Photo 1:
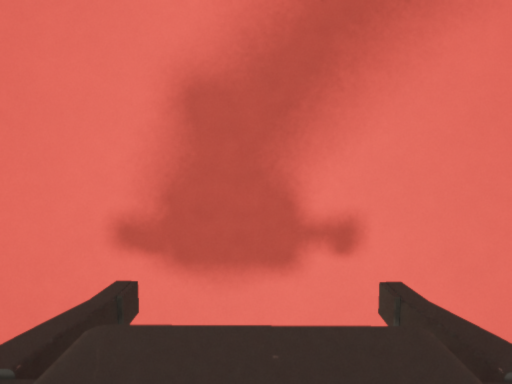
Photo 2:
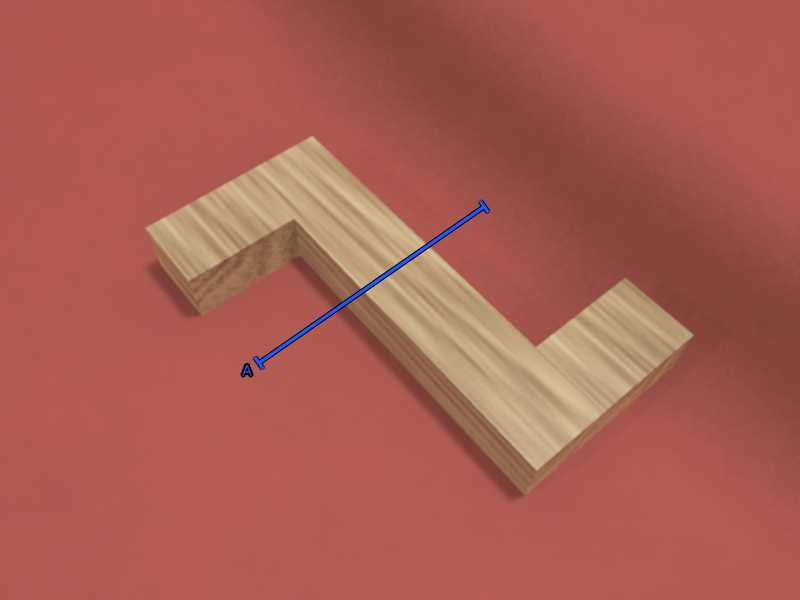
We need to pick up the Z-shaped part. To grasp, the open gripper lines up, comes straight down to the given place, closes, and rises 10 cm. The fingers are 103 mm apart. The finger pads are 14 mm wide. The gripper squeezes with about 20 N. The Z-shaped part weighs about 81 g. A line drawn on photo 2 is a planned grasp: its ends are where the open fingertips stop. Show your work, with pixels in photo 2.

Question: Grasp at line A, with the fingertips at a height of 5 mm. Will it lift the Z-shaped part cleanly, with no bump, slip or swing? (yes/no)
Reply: Open fingertips: (258, 362) and (484, 206)
Way in: clear.
The fingers overlap it by 16 mm from their tips.
Width at the pads: 27 mm
Once gripped, the pads press on it head-on.
Weight: about 81 g
Center of mass: (407, 297), 15 mm horizontally from the middle of where it's gripped
The pads can hold that.
Answer: yes
